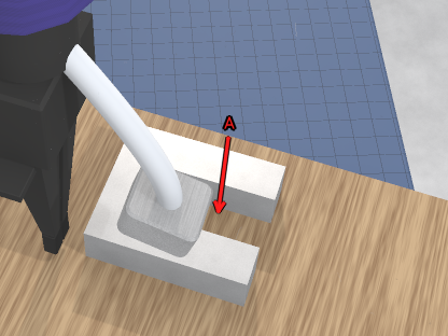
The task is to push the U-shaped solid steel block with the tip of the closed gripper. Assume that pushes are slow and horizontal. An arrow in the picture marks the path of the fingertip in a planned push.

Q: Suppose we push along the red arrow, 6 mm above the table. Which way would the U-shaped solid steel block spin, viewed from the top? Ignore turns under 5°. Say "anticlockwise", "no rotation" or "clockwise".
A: clockwise
